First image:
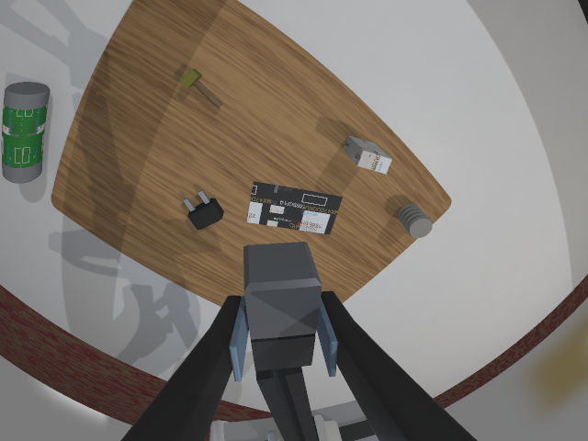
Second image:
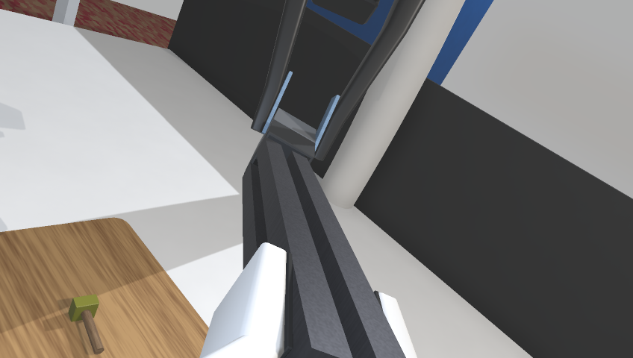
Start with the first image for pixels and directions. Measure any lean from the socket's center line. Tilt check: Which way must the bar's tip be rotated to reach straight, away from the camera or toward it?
The tip must be rotated 6° toward the camera.
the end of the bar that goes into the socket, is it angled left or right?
left
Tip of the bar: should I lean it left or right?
Right.
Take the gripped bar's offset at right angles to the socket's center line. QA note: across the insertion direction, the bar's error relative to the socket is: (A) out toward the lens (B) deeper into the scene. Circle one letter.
A
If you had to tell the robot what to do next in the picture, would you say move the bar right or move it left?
I'd say move it right.
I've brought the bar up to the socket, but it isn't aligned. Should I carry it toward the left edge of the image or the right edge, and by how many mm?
The right edge, 1.6 mm
